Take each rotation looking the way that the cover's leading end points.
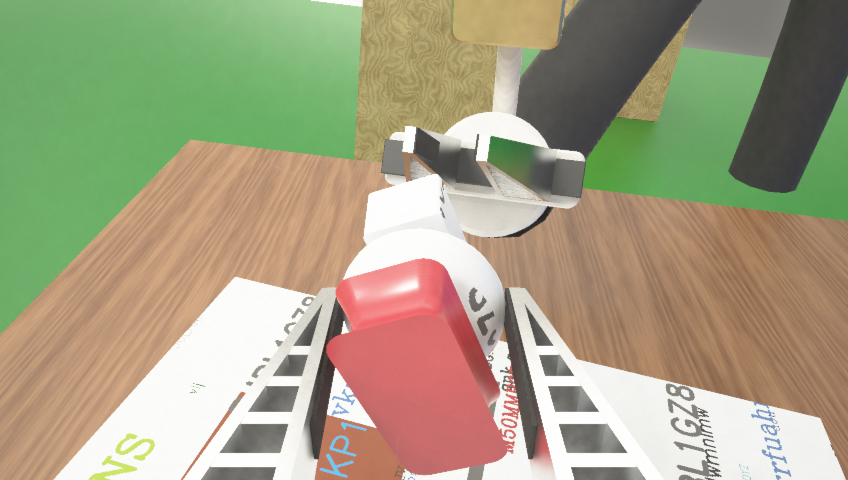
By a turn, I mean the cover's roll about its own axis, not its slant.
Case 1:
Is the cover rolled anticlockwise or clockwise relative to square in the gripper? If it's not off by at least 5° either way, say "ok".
Anticlockwise
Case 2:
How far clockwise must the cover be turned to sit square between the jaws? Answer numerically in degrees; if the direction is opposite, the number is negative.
20
